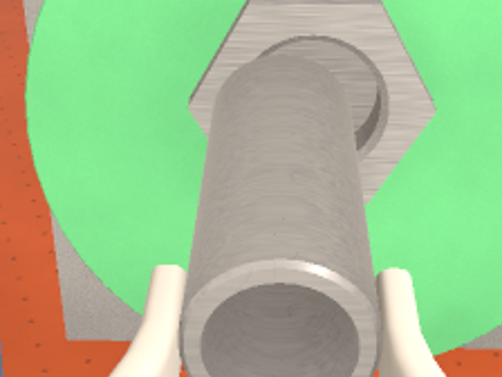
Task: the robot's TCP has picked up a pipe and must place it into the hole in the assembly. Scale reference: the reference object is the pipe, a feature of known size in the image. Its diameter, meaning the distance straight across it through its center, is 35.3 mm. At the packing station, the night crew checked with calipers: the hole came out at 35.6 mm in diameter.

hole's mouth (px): [311, 109]
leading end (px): [281, 120]
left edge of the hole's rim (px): [241, 110]
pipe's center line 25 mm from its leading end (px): [281, 166]
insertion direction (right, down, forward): [0.04, -0.53, 0.85]
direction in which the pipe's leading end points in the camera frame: [0.03, -0.53, 0.85]
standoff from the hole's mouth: 3 mm
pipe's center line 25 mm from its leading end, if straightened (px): [280, 166]
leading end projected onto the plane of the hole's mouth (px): [281, 115]
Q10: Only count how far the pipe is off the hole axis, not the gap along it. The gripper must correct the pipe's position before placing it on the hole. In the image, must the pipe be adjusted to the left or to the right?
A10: To the right
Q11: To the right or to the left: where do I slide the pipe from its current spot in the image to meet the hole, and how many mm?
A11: To the right, 8 mm
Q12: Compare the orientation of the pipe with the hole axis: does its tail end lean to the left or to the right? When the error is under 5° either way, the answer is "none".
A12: none
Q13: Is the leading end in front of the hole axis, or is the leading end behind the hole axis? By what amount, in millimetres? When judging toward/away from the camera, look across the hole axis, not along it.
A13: 1 mm behind
